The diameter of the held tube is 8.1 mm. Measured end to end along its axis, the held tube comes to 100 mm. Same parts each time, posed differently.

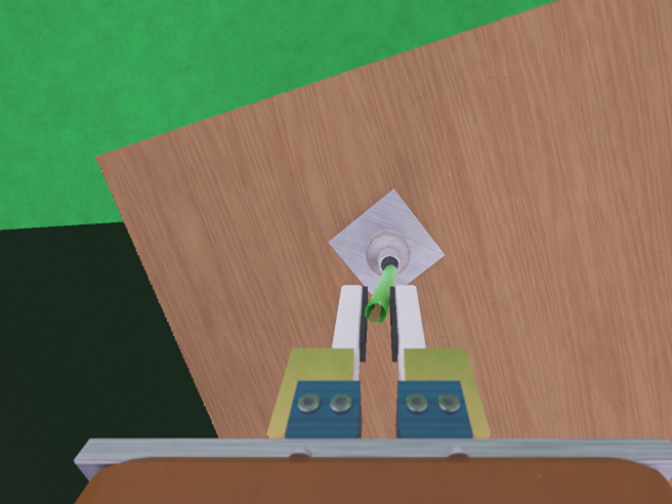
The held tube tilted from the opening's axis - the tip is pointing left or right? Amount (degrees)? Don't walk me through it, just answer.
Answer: Right, 5 deg

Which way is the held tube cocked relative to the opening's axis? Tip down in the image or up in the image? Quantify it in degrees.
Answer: Down, 2 deg

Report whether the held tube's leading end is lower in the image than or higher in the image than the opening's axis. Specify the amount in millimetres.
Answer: Lower, 3 mm

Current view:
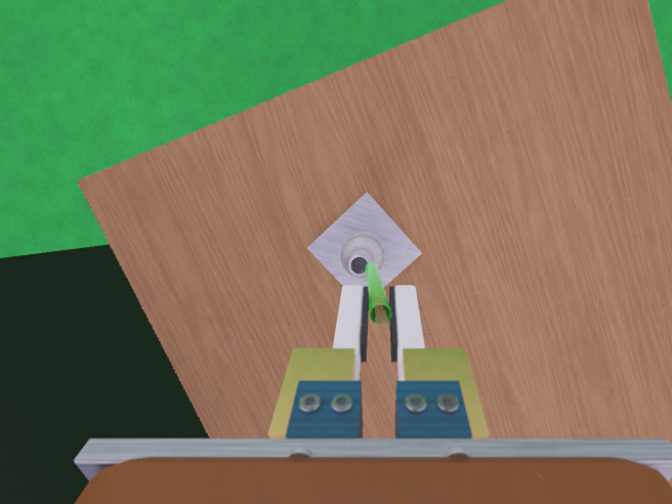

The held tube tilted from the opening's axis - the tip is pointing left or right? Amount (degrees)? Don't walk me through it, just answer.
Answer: Left, 3 deg

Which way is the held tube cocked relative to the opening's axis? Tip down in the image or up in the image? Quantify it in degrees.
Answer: 0 deg

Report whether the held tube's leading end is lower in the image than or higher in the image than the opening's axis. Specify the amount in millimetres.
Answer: 0 mm

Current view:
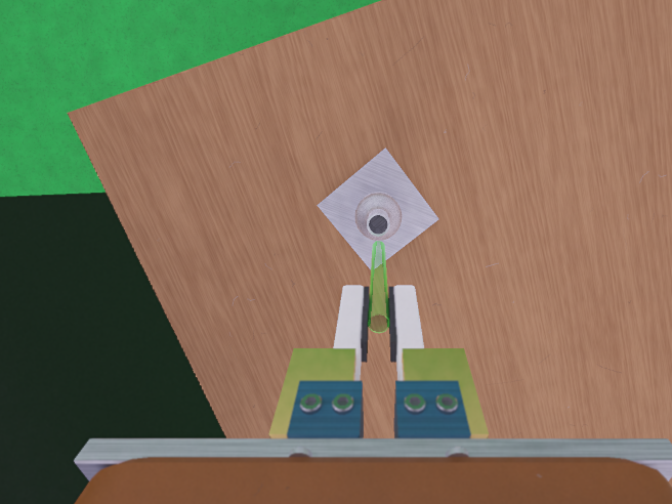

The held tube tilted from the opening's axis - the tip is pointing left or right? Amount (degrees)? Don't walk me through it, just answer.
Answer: 0 deg

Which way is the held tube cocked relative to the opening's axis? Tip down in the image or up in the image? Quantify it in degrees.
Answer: Up, 6 deg

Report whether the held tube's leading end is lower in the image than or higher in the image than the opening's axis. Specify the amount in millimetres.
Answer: Lower, 14 mm

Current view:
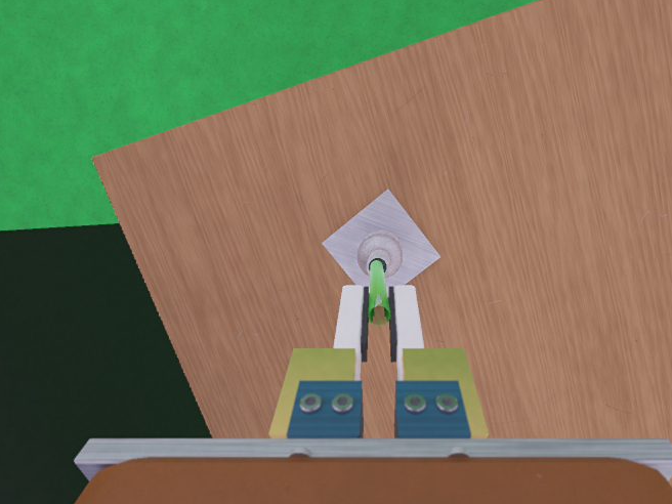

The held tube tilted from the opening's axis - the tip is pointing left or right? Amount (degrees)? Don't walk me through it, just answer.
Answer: Left, 3 deg

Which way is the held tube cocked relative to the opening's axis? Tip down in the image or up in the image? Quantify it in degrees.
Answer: 0 deg

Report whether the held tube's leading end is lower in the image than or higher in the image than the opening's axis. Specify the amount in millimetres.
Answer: 0 mm

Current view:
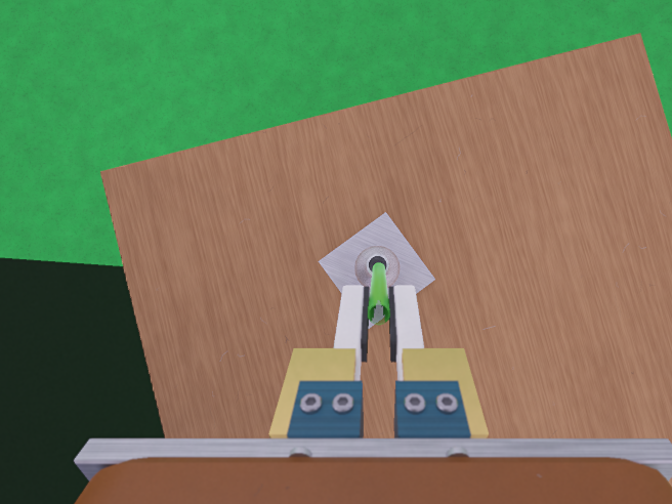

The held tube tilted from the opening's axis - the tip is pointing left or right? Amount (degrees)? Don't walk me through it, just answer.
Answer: Right, 1 deg

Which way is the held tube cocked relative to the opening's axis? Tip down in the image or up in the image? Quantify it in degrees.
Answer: Up, 12 deg

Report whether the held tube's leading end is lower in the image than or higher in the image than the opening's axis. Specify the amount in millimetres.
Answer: Lower, 3 mm
